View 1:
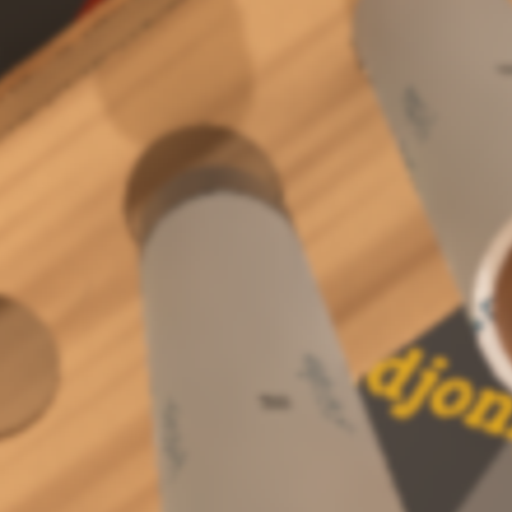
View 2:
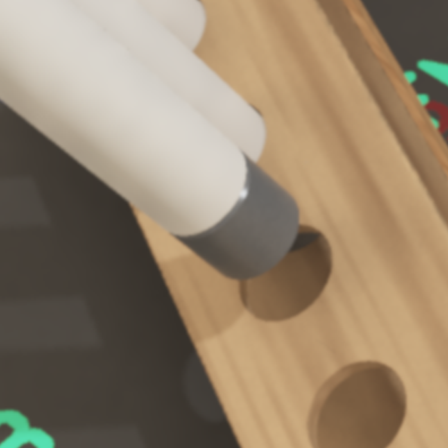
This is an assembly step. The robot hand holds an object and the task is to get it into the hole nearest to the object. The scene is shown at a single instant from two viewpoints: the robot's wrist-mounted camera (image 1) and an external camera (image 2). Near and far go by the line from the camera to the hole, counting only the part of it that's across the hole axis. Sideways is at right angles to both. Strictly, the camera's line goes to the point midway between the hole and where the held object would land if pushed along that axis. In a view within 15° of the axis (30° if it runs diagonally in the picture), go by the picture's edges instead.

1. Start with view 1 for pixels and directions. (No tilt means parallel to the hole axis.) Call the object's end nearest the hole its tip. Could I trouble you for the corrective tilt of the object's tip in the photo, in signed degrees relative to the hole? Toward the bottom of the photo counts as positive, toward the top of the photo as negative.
-2°

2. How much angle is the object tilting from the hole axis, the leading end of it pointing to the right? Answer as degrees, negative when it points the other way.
-1

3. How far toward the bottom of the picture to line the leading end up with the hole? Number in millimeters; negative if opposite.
-1.2

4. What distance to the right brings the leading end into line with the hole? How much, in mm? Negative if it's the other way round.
-0.9

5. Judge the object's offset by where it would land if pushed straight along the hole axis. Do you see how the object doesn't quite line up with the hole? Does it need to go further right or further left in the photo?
It needs to go further left.
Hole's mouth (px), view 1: (203, 202)
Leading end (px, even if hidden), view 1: (215, 240)
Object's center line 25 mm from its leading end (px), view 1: (231, 308)
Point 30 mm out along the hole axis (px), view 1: (211, 289)
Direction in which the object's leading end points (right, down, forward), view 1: [0.03, -0.17, 0.98]
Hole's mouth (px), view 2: (285, 272)
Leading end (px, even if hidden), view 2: (258, 236)
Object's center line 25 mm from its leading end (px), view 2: (148, 143)
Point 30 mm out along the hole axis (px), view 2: (163, 171)
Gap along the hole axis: 9.5 mm
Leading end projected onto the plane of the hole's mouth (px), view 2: (294, 266)
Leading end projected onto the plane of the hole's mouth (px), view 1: (213, 215)

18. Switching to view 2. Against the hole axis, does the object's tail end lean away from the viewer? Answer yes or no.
Yes

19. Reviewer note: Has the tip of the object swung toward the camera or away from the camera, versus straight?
The tip has swung 3° toward the camera.

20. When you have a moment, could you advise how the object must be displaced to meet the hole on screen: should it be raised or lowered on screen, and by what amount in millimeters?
Lowered, 1.4 mm

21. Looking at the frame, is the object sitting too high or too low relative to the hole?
Too high
